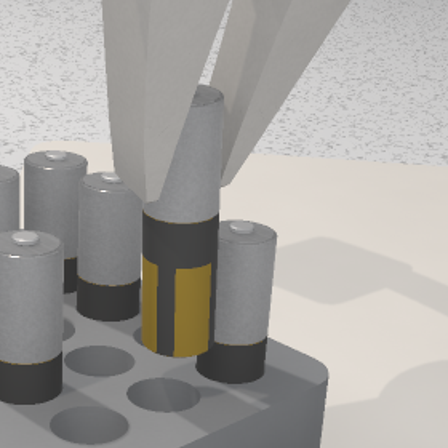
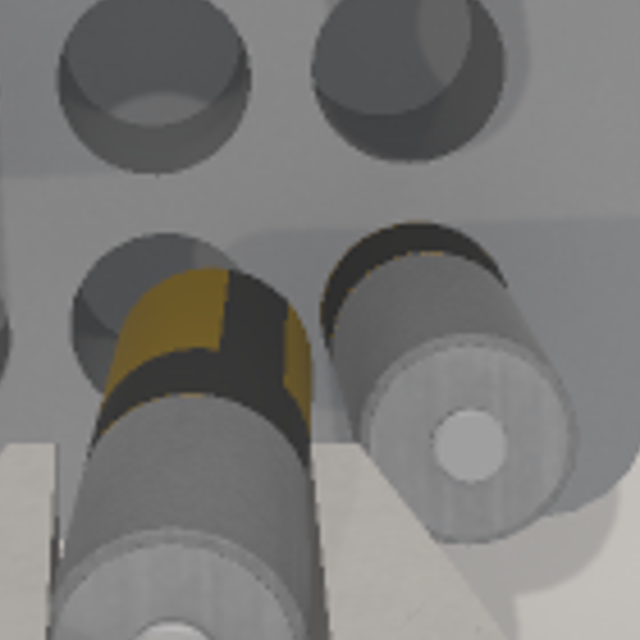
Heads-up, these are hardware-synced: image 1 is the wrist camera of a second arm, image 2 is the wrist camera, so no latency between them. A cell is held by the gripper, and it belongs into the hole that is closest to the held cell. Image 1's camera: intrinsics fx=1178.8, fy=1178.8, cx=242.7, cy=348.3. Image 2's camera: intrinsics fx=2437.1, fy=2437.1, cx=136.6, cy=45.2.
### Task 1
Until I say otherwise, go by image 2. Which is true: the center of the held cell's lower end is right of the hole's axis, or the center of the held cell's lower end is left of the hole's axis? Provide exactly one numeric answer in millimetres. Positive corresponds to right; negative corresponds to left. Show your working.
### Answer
Leading end at (213, 361), hole at (165, 326)
Gap along the axis ≈ 10.8 mm
Pushed straight in, it lands at (209, 320)
Its miss has a component of 44.3 px right
Scale that way ≈ 12.97 px/mm
Offset = 44.3 / 12.97 = 3.4 mm
=> +3.4
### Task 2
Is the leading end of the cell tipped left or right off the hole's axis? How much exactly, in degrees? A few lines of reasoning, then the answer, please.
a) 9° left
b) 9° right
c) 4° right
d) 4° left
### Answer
Leading end at (213, 361)
30 mm back along its center line: (192, 516)
If it were straight, that would be at (229, 503)
The difference has a component of 37.0 px left
At about 16.5 px/mm, that's 37.0 / 16.5 = 2.2 mm
Its rear end leans asin(2.2 / 30) = 4° that way, so its leading end points right
=> c
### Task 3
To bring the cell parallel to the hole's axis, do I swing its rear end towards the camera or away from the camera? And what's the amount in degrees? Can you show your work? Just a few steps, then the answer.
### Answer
Leading end at (213, 361)
30 mm back along its center line: (192, 516)
If it were straight, that would be at (229, 503)
The difference has a component of 10.5 px away from the camera
At about 15.77 px/mm, that's 10.5 / 15.77 = 0.7 mm
Its rear end leans asin(0.7 / 30) = 1° that way, so its leading end points towards the camera
=> towards, 1°
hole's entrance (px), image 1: (163, 394)
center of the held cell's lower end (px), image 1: (178, 340)
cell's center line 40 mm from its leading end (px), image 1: (182, 147)
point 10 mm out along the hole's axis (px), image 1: (166, 349)
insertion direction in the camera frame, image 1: [-0.08, 0.90, 0.43]
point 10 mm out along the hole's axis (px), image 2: (166, 363)
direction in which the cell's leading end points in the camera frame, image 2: [0.07, -0.19, 0.98]
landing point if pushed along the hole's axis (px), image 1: (175, 389)
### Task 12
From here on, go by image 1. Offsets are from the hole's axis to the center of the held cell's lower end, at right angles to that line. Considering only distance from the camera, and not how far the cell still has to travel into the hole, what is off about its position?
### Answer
It is too far from the camera
